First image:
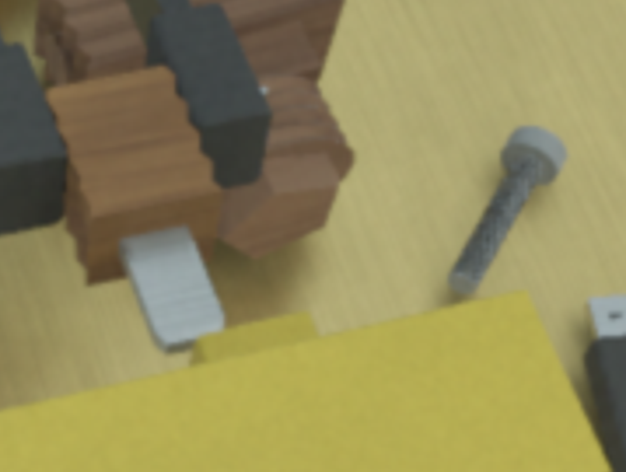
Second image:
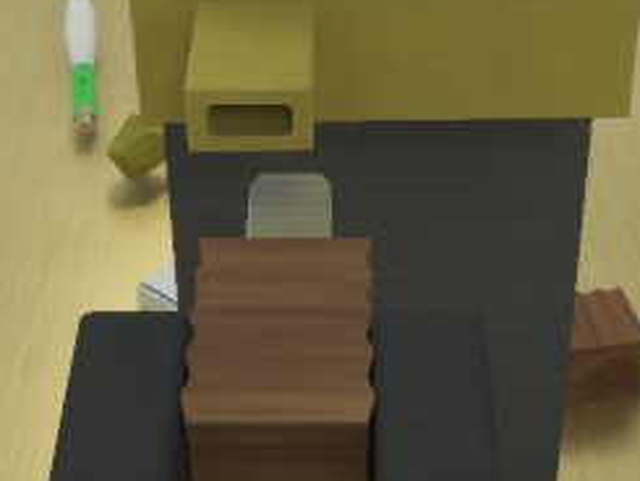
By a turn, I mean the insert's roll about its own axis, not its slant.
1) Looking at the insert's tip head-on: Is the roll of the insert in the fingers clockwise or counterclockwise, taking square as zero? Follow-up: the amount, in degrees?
0°
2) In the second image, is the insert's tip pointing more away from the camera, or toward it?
Away
